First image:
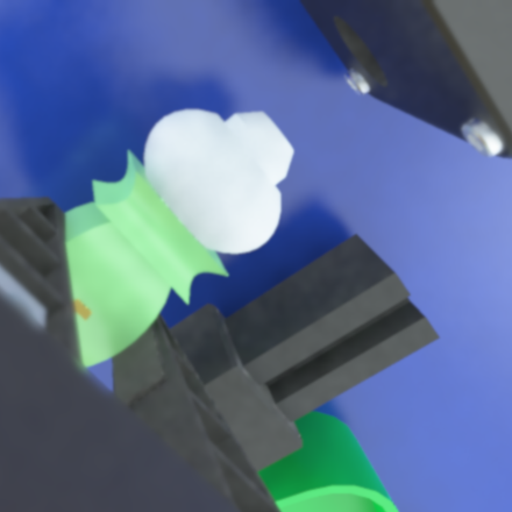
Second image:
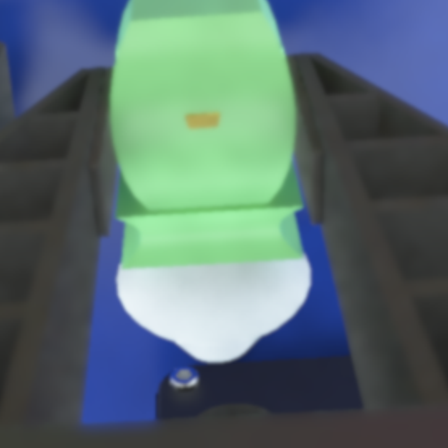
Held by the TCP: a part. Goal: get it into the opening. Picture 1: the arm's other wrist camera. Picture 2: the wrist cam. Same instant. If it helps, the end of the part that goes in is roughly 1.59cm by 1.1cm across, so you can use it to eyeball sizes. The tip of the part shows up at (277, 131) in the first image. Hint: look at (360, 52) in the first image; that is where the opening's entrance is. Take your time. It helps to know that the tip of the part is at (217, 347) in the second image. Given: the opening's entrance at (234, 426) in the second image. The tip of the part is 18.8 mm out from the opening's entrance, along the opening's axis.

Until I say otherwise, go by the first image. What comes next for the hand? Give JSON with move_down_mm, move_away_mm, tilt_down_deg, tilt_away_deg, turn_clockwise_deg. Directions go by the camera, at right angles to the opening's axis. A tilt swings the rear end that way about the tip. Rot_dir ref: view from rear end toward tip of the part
{"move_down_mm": -1.9, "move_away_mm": -0.7, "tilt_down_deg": 0, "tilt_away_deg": 1, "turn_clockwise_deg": 0}
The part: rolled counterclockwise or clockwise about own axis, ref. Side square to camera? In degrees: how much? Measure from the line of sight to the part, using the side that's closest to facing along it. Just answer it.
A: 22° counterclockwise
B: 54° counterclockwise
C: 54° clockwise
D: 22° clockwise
D
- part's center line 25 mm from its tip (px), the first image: (172, 215)
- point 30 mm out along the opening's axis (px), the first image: (222, 162)
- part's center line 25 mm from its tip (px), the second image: (210, 230)
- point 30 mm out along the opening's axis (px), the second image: (225, 295)
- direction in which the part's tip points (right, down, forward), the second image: [0.08, 0.89, 0.44]
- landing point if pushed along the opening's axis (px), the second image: (223, 426)
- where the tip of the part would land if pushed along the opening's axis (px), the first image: (366, 61)
